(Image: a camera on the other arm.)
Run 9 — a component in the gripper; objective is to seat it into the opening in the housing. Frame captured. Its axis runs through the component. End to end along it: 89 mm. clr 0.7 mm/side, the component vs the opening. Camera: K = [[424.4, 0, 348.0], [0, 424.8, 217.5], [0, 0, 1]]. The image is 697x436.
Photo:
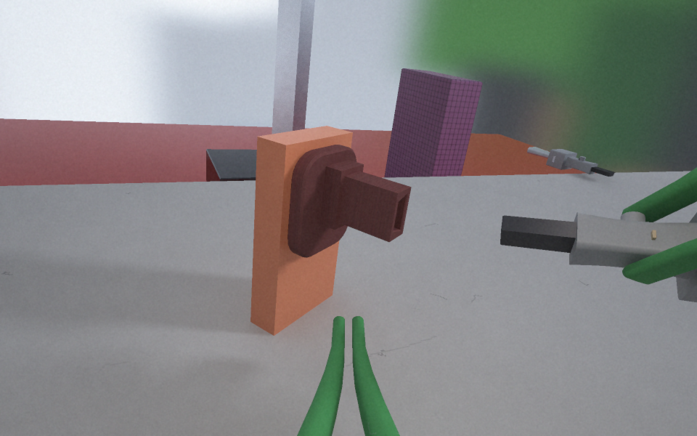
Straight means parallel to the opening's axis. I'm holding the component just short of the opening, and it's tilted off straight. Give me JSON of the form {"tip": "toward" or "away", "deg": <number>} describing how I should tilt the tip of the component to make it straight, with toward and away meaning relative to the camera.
{"tip": "away", "deg": 7}

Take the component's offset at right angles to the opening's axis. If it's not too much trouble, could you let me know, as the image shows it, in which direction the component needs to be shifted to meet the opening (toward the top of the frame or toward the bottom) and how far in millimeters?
Toward the bottom of the frame, 4.8 mm

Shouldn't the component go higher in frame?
No

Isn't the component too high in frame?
Yes

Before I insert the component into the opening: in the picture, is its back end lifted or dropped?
Lifted

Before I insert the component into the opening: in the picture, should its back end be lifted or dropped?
Dropped

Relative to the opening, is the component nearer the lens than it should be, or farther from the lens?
Farther

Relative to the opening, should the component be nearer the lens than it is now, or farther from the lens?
Nearer

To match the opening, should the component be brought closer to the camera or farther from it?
Closer
